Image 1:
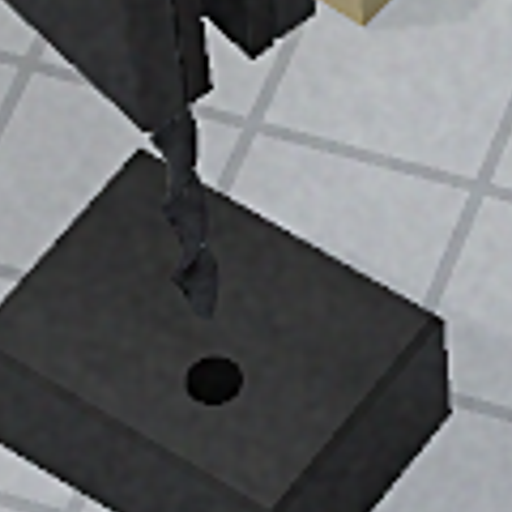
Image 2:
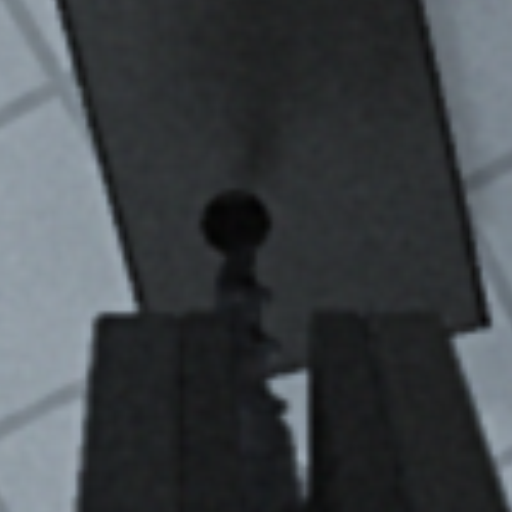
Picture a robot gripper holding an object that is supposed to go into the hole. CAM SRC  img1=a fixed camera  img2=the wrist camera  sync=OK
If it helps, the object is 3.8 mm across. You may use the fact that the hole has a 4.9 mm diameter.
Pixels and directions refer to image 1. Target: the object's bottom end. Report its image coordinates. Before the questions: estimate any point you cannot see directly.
[199, 302]

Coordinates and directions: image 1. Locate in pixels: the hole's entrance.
[214, 380]

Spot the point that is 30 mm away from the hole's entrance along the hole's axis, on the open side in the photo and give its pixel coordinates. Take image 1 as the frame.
[181, 171]

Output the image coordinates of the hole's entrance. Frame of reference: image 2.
[235, 223]

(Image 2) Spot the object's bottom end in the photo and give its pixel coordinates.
[240, 267]

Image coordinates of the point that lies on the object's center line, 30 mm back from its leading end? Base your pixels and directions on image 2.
[259, 445]

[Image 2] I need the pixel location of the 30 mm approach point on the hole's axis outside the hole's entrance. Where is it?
[250, 375]

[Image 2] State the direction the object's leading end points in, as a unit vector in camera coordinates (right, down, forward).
[0.00, -0.32, 0.95]

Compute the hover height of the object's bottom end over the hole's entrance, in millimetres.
11 mm

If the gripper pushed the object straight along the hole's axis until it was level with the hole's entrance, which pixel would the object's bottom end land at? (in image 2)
[235, 218]

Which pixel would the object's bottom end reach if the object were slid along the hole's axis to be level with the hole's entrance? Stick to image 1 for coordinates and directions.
[211, 377]
